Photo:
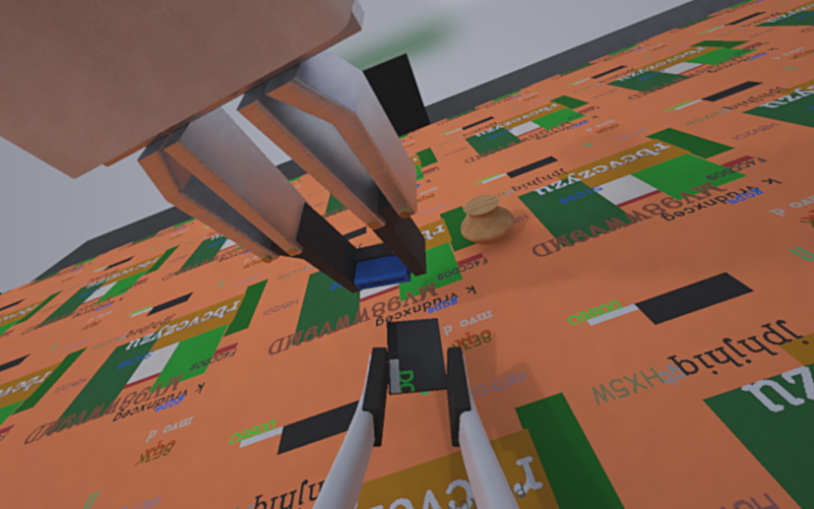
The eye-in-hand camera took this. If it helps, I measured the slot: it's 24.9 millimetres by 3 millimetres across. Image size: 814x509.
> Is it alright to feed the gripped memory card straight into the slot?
Not yet. Swing the gripped memory card's back end 5 degrees left, pivoting on its leading end. Turn it 17 degrees counterclockwise, as seen from its back end. Shift the gripped memory card 1.57 cm left and 0.61 cm farther from the camera. Then push it straight in.

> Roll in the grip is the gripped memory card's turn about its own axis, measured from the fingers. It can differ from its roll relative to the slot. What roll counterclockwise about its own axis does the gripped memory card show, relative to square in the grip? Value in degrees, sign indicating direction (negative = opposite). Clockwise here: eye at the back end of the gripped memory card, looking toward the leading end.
0
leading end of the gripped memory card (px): (412, 320)
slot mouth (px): (382, 282)
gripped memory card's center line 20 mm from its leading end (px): (415, 362)
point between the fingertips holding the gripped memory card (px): (417, 364)
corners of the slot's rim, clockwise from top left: (359, 285), (404, 277), (405, 280), (361, 288)
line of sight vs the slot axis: 56 degrees
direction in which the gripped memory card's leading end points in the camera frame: [-0.09, -0.71, 0.70]
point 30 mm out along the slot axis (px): (377, 336)
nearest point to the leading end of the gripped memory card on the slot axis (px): (378, 325)
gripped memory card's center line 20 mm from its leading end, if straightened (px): (411, 363)
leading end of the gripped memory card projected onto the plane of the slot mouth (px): (412, 277)
